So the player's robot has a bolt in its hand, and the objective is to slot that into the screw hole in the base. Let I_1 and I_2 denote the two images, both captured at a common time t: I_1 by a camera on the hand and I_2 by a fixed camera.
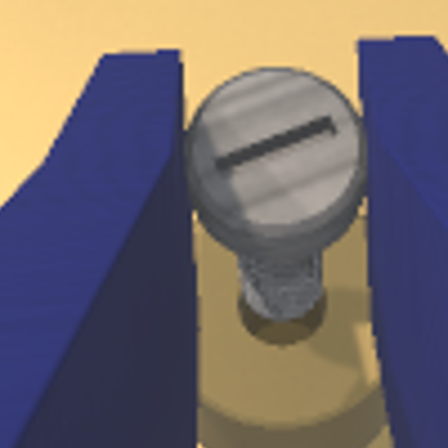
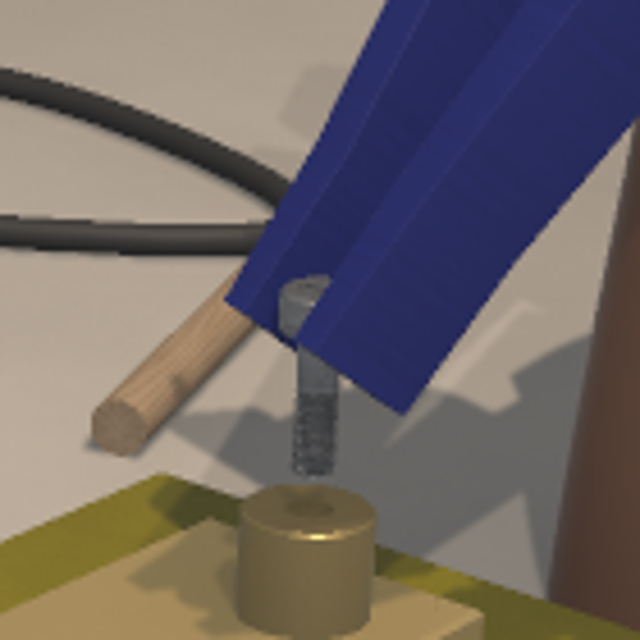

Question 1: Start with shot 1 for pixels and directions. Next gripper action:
It's lined up and straight, so guide it straight in.
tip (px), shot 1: (281, 282)
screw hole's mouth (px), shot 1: (282, 303)
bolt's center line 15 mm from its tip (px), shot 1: (278, 208)
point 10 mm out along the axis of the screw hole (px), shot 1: (280, 258)
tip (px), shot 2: (312, 470)
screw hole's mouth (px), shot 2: (308, 508)
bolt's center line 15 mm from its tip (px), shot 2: (318, 366)
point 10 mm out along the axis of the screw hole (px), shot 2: (312, 439)
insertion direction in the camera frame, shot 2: [-0.06, 0.92, 0.38]
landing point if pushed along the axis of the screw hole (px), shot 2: (310, 508)
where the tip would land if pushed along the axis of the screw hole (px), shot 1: (282, 307)
